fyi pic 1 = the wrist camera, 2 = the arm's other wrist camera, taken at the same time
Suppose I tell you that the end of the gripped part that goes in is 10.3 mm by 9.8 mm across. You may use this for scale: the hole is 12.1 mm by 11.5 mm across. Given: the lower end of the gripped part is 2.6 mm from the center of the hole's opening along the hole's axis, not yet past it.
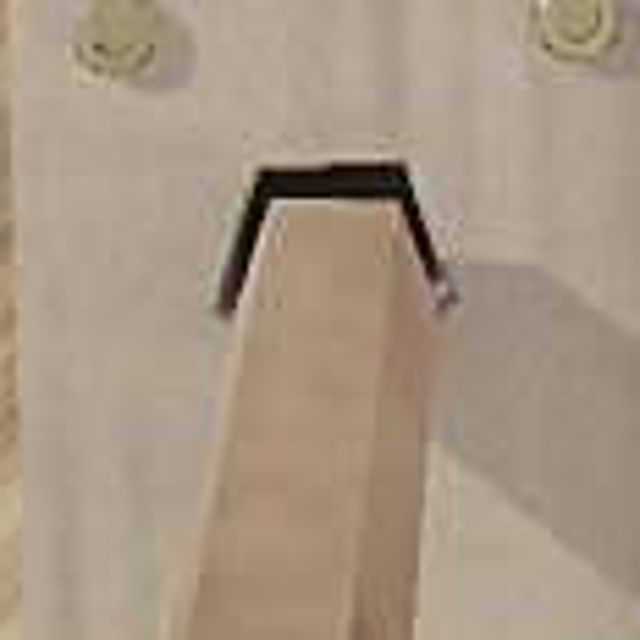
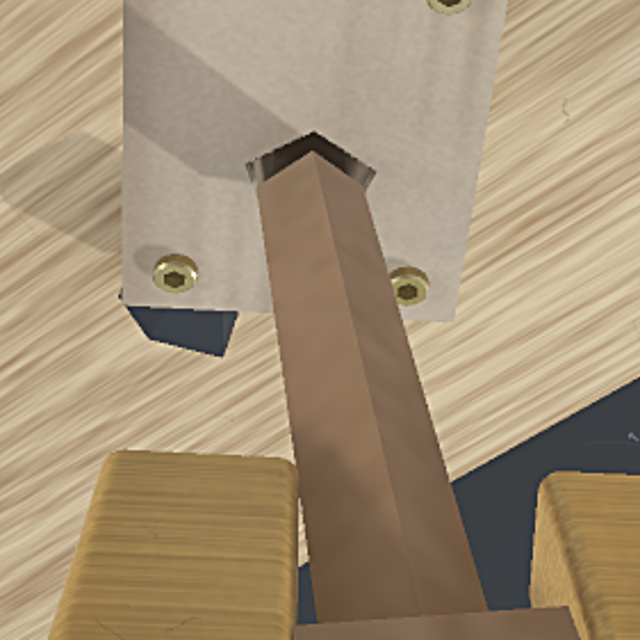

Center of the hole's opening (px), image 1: [334, 267]
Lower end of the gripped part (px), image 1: [336, 278]
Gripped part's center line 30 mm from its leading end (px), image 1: [288, 620]
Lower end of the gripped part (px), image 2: [308, 202]
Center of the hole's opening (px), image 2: [309, 183]
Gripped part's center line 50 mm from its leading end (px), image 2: [394, 607]
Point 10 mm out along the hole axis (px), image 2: [305, 260]
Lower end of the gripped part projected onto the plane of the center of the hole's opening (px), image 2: [309, 183]
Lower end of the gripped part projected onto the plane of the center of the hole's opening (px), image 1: [334, 267]
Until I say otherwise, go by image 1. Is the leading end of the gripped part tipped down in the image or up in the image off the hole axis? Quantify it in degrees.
Up, 16°
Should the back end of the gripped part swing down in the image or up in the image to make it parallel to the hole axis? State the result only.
Up
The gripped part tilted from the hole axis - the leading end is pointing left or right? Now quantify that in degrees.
Right, 7°
